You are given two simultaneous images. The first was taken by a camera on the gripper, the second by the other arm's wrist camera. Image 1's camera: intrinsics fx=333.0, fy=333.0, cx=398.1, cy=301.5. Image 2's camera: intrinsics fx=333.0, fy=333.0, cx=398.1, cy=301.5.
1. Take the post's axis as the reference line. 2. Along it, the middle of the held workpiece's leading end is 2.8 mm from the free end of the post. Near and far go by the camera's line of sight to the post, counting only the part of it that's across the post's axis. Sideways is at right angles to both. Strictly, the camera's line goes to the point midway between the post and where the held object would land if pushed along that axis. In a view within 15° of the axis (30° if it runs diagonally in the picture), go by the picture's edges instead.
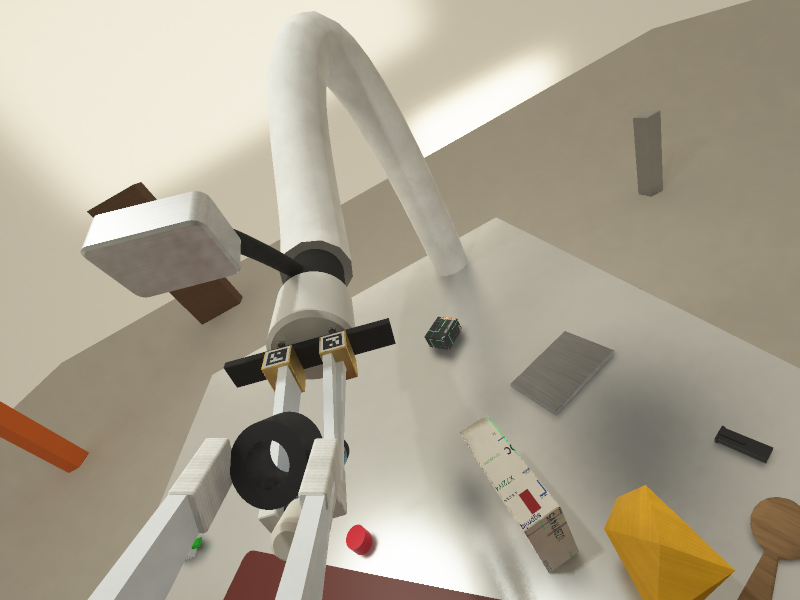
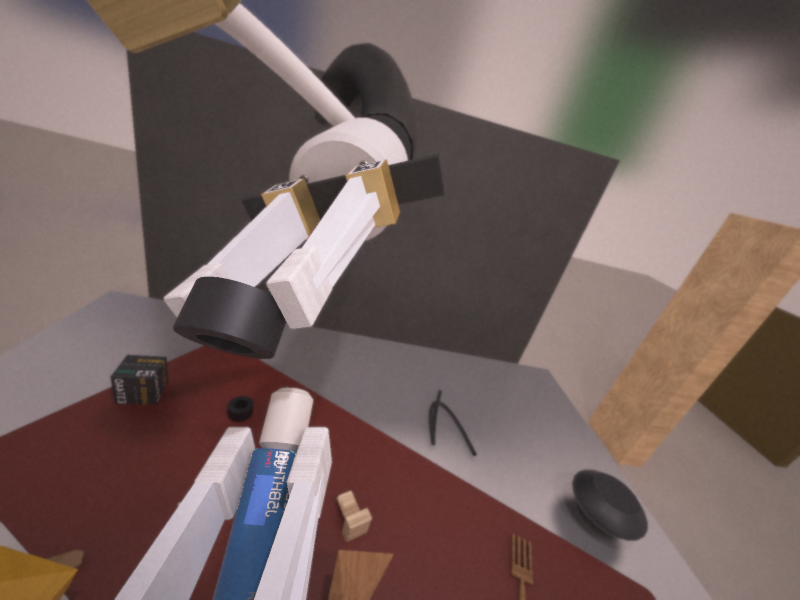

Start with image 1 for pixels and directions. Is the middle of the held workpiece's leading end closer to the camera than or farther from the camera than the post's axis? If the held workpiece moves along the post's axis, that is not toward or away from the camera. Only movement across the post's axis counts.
closer

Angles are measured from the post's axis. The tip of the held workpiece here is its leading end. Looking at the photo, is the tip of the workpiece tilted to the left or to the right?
To the right.

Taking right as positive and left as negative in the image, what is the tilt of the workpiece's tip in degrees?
10°
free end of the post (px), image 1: [287, 545]
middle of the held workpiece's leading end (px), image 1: [289, 450]
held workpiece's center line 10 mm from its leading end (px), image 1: [274, 460]
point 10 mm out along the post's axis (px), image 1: [276, 567]
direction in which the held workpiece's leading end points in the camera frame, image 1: [0.18, 0.11, 0.98]
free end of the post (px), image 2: [294, 392]
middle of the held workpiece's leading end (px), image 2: [225, 344]
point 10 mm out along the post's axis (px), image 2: [300, 365]
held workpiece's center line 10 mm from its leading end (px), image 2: [239, 311]
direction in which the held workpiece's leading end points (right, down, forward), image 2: [-0.19, 0.90, -0.40]
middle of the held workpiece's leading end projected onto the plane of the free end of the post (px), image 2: [222, 354]
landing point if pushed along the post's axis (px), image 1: [292, 446]

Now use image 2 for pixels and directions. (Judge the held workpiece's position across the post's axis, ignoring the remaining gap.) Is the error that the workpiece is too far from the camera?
No

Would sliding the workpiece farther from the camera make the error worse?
No
